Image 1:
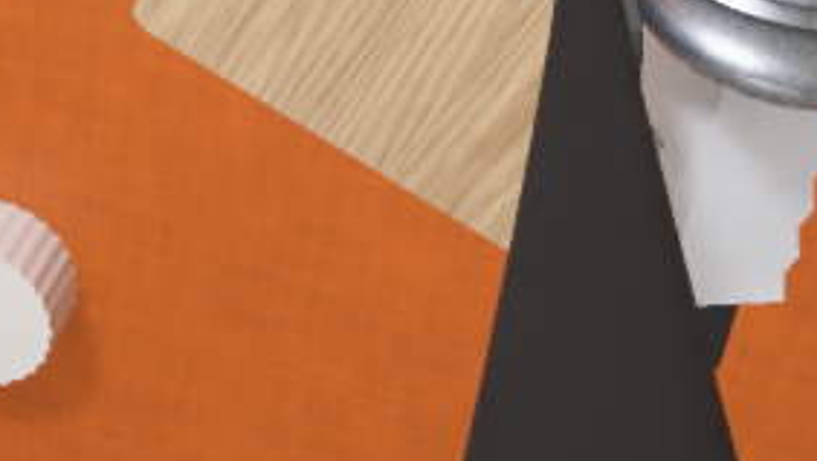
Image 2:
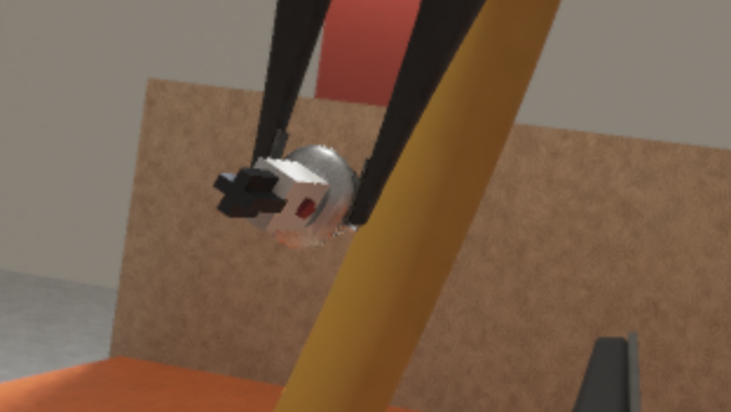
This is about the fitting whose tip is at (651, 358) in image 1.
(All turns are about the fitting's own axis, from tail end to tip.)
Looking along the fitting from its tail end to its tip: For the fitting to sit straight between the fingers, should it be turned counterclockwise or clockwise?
clockwise
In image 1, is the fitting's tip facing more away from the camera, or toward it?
away
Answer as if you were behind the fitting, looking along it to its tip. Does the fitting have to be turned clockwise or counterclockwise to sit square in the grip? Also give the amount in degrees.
14° clockwise
